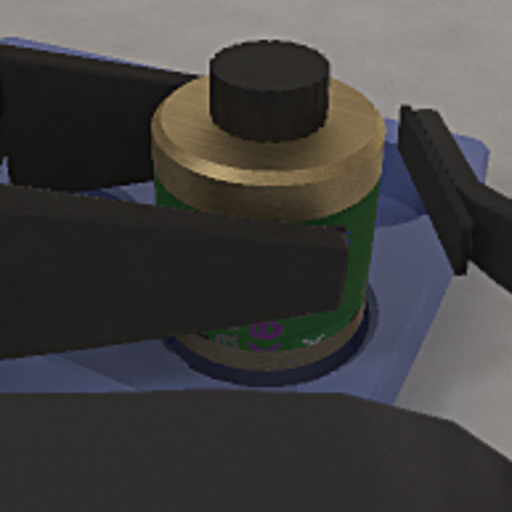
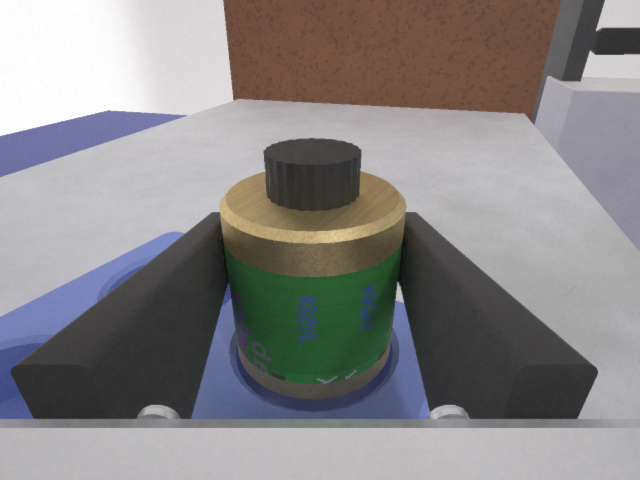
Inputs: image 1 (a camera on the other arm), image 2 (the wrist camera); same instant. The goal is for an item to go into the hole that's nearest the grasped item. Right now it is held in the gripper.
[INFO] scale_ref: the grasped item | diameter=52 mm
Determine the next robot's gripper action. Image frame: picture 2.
It's lined up and straight, so push it straight in.

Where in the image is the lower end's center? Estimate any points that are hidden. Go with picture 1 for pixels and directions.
(262, 303)

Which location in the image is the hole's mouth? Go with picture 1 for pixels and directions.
(264, 304)

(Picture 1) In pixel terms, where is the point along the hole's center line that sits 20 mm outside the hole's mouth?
(267, 242)

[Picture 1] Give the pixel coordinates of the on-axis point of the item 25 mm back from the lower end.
(265, 225)

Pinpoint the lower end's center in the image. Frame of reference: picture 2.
(314, 340)

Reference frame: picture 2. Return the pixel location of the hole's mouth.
(314, 340)

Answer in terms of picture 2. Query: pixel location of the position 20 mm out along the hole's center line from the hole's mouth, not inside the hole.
(314, 293)

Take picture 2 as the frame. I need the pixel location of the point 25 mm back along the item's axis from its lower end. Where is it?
(313, 281)

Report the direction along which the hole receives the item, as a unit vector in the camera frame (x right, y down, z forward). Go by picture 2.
[0.00, 0.88, 0.48]

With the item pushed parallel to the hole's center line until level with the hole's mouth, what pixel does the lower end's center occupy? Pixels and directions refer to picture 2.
(314, 341)

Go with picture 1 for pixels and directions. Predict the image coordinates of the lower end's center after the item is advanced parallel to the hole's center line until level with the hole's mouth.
(262, 304)
